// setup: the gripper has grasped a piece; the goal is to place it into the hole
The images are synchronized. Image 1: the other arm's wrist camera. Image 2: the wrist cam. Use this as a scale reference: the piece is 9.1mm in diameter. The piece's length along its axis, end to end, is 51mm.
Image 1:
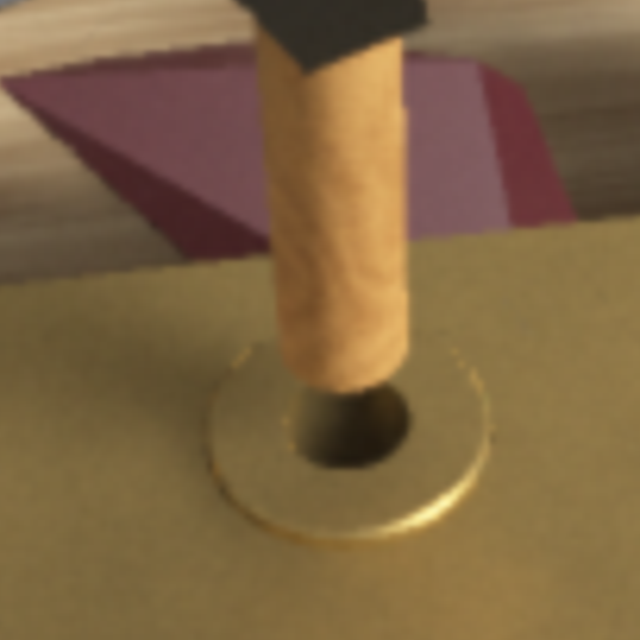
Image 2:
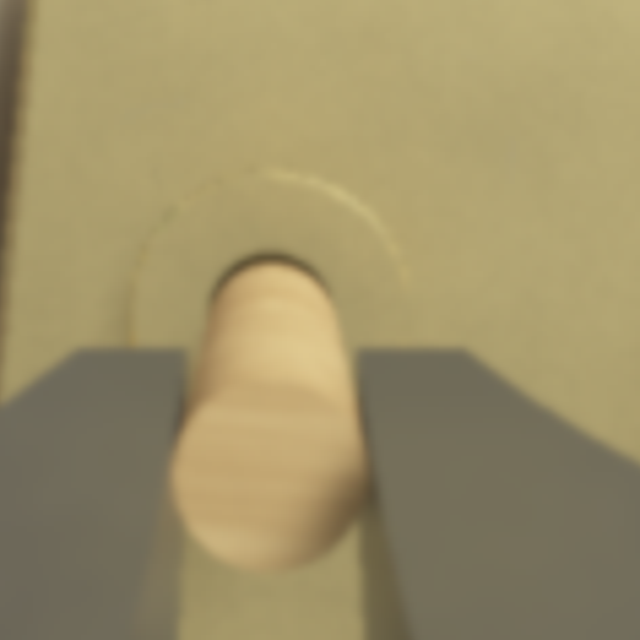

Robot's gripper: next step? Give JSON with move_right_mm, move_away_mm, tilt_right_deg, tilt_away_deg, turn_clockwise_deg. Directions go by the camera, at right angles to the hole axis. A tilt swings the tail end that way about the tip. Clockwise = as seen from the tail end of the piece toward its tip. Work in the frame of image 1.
{"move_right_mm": 0.0, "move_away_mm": 0.1, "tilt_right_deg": 0, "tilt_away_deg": 0, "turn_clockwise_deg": 0}
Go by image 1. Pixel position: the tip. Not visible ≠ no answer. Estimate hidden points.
(343, 343)
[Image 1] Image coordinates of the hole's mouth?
(347, 420)
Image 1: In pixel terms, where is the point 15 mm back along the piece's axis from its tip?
(335, 188)
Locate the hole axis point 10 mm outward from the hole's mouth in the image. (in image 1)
(342, 327)
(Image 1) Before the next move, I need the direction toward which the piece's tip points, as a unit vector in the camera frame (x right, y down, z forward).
[0.01, 0.64, 0.77]
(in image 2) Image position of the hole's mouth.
(270, 315)
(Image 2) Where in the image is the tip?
(271, 330)
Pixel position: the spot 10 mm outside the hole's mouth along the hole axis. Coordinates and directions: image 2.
(270, 333)
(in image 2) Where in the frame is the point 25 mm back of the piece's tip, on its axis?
(271, 387)
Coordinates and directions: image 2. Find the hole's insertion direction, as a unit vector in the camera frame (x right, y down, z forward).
[0.00, 0.01, 1.00]
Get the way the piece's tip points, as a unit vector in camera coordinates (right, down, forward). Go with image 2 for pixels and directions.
[0.00, 0.01, 1.00]
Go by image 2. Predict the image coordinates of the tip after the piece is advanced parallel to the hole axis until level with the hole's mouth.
(271, 315)
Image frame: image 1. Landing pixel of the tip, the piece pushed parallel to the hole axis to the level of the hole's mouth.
(347, 421)
